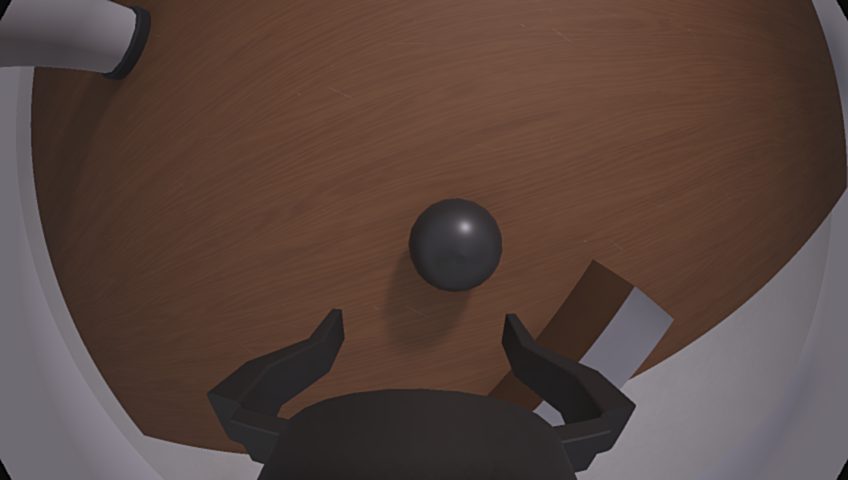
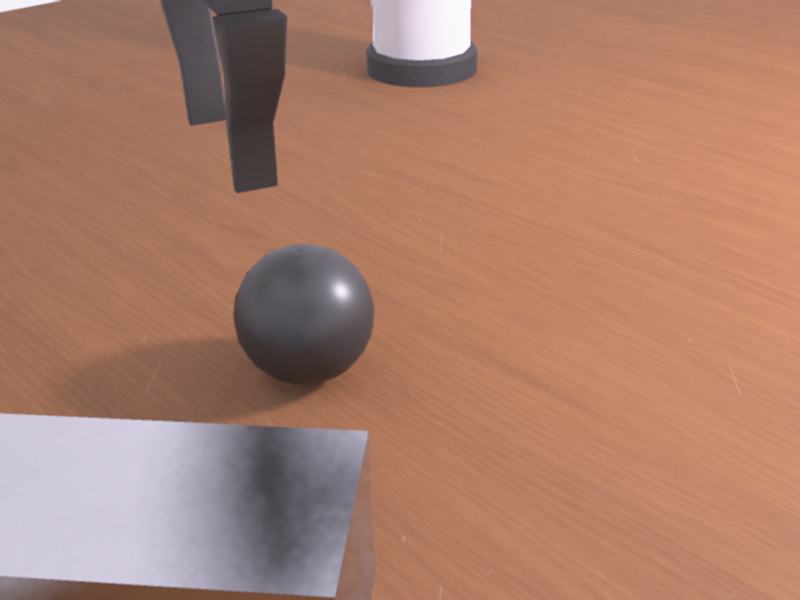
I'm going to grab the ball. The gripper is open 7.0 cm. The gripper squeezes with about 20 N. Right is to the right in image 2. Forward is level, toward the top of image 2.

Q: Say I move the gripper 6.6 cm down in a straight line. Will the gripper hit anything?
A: Yes.
